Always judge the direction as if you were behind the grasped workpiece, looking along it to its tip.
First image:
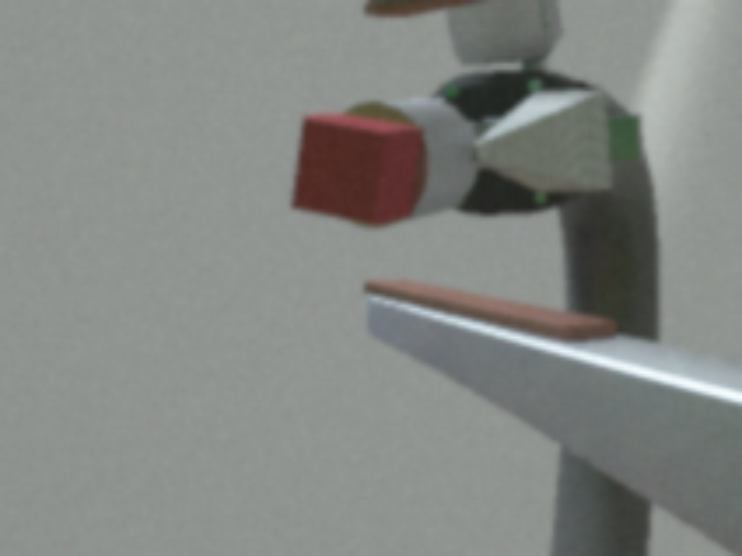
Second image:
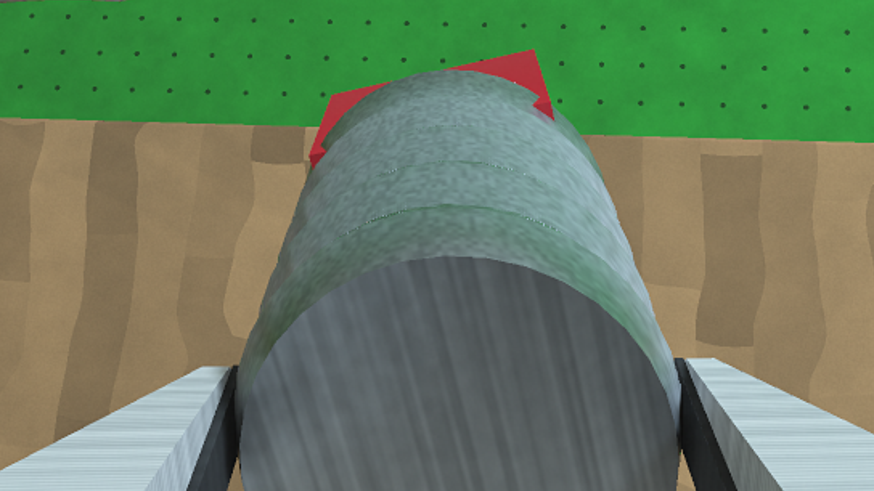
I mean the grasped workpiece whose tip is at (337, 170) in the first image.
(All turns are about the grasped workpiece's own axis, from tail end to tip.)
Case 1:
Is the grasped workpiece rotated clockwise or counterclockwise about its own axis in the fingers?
Counterclockwise
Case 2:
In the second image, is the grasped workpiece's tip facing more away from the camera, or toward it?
Away
